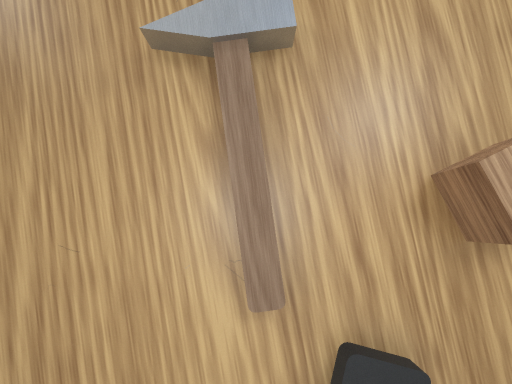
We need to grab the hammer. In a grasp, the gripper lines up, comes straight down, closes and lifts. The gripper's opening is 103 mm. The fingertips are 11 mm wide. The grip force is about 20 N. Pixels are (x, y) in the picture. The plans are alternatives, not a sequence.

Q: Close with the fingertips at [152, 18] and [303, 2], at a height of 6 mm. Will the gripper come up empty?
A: Yes.

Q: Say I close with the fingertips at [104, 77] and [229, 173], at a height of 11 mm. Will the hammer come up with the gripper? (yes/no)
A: no
